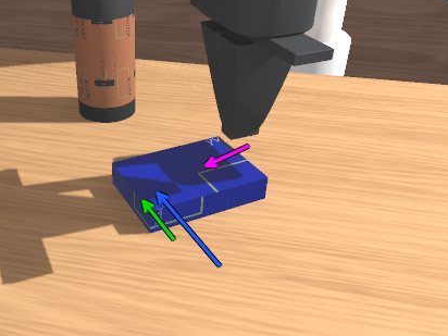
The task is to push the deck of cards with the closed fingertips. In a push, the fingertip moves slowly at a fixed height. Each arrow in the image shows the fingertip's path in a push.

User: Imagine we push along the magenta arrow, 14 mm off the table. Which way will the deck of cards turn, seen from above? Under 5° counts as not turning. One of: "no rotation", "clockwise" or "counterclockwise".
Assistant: no rotation

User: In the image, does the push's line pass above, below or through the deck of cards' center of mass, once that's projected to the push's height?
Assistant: Through it

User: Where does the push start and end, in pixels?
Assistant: From (247, 146) to (206, 165)
